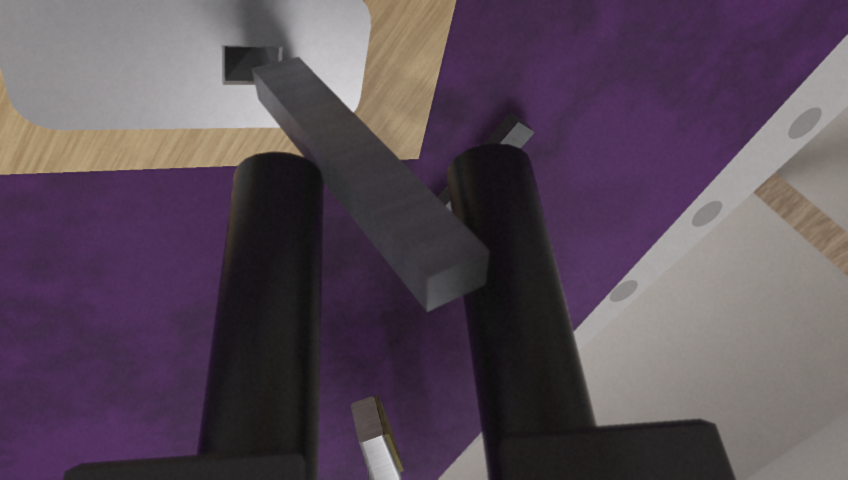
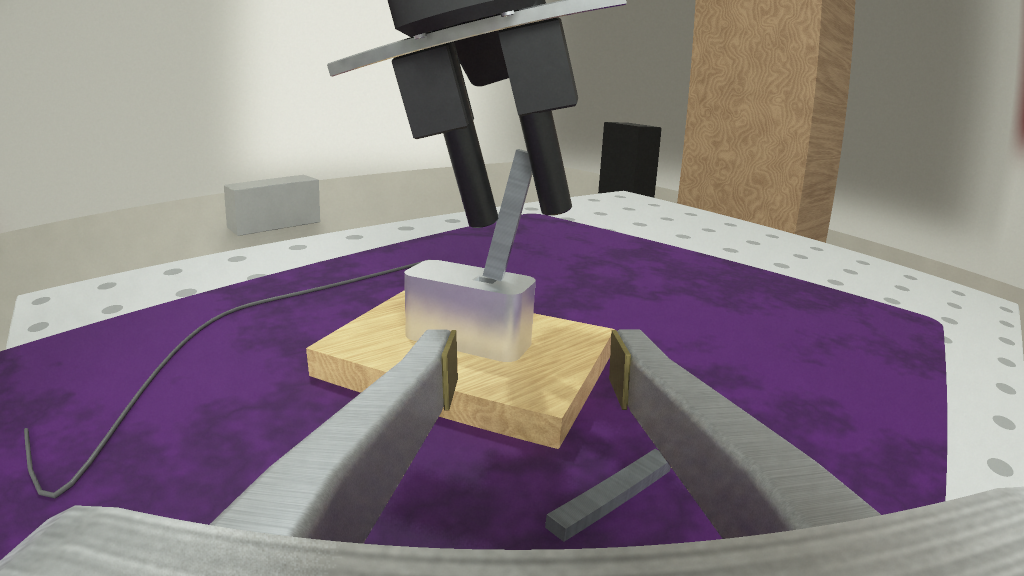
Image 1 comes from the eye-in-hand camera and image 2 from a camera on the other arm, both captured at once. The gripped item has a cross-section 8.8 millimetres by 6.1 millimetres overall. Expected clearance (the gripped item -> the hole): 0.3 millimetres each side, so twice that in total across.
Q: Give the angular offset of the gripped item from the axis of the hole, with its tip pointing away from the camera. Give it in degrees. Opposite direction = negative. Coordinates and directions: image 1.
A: 0
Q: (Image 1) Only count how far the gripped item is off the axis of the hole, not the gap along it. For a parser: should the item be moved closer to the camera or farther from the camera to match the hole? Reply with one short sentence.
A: It should be moved closer to the camera.
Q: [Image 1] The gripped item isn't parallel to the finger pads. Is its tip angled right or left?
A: Left
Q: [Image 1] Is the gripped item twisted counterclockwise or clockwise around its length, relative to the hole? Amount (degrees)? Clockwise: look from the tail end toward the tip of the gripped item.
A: 11 deg counterclockwise
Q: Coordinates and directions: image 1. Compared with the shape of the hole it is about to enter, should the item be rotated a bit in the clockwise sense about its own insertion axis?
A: Yes
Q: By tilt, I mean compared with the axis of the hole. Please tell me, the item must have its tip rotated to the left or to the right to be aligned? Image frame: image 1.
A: To the right.
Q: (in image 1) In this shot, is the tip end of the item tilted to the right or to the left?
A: It's tilted to the left.
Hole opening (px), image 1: (252, 65)
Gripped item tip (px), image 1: (278, 78)
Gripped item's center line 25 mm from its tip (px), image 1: (338, 146)
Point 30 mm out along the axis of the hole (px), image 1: (283, 164)
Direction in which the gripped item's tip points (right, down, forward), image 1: [-0.52, -0.59, 0.61]
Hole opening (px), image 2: (485, 279)
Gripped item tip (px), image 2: (493, 276)
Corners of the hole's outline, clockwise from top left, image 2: (473, 279), (479, 275), (497, 279), (491, 283)
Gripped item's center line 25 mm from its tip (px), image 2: (507, 224)
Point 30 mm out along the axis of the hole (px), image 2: (487, 215)
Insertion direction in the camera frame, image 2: [-0.05, 0.94, 0.35]
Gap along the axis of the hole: 2.3 mm
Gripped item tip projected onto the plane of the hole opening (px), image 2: (493, 281)
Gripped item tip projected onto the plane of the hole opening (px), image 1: (276, 71)
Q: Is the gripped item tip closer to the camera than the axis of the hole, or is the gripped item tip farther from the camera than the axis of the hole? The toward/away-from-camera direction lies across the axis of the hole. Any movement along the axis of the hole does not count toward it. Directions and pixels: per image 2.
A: Closer
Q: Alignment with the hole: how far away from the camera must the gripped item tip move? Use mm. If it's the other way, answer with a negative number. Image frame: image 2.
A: 2.6
